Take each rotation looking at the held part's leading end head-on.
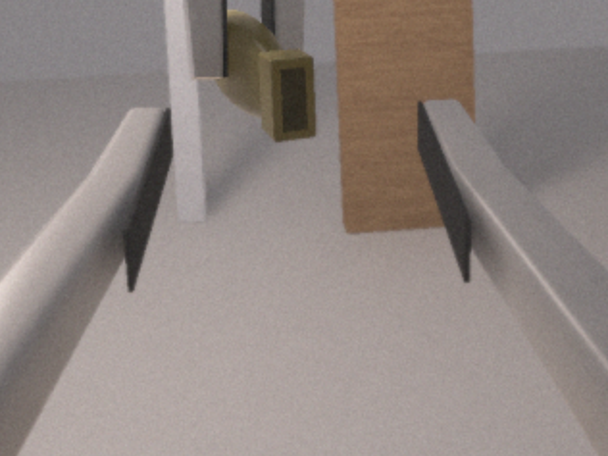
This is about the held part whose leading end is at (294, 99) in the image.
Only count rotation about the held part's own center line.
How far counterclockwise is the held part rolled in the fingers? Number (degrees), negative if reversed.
6
